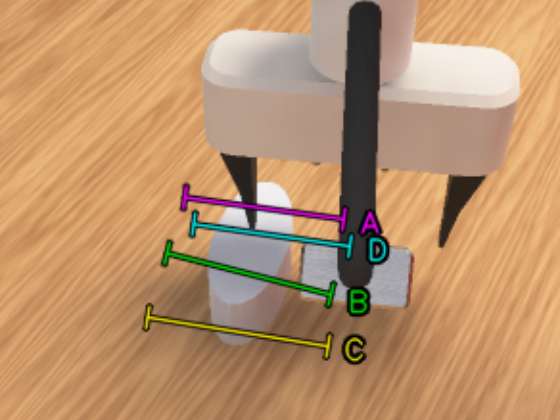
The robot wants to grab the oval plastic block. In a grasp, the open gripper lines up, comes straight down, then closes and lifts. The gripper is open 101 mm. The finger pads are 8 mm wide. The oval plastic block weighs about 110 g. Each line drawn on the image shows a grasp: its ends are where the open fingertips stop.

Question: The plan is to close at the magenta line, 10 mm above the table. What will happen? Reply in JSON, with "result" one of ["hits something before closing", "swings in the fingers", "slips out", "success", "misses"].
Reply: {"result": "slips out"}
